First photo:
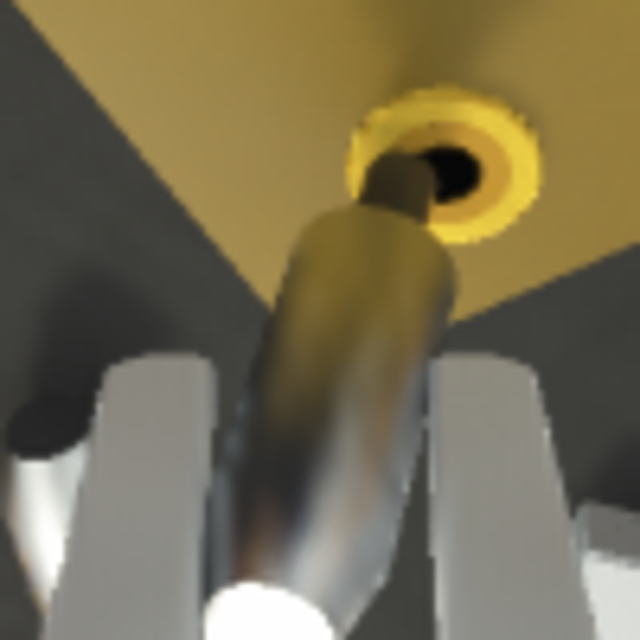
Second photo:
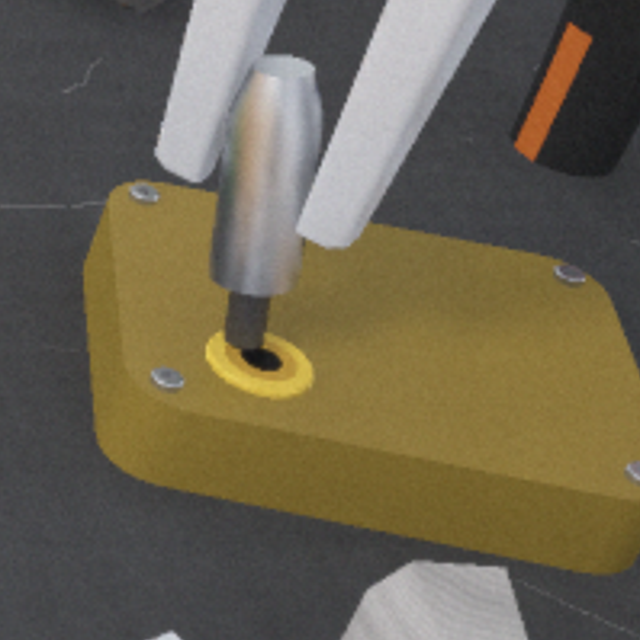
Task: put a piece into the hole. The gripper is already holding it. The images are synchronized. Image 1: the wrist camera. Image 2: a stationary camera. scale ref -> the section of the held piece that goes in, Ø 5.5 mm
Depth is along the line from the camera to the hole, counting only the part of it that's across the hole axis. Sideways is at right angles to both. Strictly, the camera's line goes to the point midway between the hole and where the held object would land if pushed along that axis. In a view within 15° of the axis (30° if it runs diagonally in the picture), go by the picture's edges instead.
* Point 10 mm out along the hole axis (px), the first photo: (451, 266)
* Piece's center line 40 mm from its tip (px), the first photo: (276, 601)
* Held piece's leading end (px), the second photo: (243, 344)
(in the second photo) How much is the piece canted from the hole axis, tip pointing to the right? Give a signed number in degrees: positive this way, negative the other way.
+11.9
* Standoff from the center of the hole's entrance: 1 mm
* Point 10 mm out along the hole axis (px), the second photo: (285, 302)
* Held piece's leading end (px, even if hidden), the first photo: (403, 173)
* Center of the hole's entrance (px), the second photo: (261, 358)
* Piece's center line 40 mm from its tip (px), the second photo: (280, 82)
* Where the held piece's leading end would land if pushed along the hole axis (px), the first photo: (402, 169)
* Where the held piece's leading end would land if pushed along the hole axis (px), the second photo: (241, 346)
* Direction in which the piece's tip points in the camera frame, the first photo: [0.22, -0.49, 0.84]
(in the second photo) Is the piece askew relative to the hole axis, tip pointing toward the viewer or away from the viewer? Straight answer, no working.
Toward
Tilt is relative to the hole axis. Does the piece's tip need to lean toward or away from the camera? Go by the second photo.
It needs to lean away from the camera.
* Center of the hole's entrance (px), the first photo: (444, 173)
